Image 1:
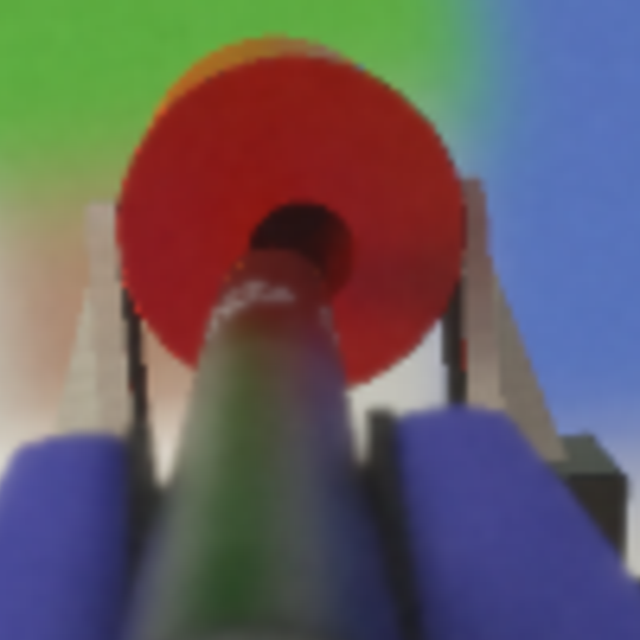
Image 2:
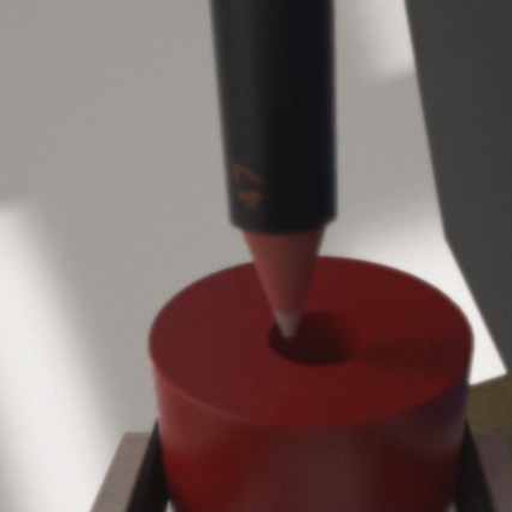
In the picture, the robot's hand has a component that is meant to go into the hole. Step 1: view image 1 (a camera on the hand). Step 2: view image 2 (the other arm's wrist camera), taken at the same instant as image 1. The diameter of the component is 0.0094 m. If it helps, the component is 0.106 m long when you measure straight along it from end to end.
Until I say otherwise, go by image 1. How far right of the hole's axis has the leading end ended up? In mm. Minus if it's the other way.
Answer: -2.6
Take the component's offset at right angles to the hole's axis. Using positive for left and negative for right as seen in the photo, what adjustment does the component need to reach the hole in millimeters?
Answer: -2.6 mm
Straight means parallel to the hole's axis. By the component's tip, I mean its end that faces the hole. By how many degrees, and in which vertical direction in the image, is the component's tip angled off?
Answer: 3.5° down
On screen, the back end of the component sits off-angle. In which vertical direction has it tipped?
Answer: Up
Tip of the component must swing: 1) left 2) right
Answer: 1
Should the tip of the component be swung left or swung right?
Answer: It should be swung left.
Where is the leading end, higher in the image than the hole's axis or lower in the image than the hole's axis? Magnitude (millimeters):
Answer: 2.4 mm lower
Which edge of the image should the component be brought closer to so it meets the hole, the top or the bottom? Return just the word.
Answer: top
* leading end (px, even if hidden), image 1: x=273, y=283
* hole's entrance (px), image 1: x=301, y=255
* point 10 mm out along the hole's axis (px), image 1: x=307, y=276
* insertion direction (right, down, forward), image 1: [0.01, -0.33, 0.95]
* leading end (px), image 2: x=289, y=334
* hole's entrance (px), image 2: x=318, y=337
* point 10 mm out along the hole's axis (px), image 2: x=319, y=242
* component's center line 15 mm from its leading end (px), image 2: x=281, y=176
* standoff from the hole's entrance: 1.6 mm
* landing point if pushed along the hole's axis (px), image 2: x=289, y=349
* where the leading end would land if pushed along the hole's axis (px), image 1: x=273, y=280
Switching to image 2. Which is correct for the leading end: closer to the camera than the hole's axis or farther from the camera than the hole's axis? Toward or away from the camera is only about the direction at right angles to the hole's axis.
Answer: closer
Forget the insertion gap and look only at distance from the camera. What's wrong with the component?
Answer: Too close to the camera.
